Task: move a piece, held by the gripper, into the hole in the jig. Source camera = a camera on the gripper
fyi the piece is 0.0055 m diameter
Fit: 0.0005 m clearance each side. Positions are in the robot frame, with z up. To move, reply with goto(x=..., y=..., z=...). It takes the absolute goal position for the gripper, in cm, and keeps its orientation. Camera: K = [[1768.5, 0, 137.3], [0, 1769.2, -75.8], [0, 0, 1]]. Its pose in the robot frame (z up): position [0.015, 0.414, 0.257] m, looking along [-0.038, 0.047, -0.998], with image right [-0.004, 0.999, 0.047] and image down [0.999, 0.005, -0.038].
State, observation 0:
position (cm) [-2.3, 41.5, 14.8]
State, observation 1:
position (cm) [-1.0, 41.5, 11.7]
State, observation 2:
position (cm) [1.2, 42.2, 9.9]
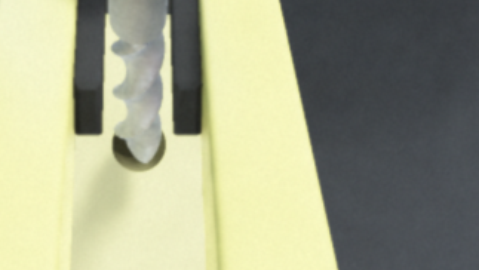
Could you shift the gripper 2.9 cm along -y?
goto(x=1.2, y=39.3, z=9.9)
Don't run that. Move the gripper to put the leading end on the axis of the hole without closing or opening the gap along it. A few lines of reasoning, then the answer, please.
Now at [1.2, 42.2, 9.9]
Move by [0.1, 0.0, 0.0]
x: 1.2 + 0.1 = 1.3
y: 42.2 + 0.0 = 42.2
z: 9.9 + 0.0 = 9.9
=> goto(x=1.3, y=42.2, z=9.9)
